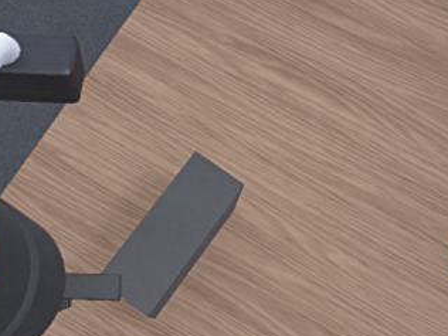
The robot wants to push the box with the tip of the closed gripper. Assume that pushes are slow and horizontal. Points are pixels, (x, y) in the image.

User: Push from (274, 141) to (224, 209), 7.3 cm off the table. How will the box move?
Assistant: It slides, and turns clockwise by about 10° (seen from above).
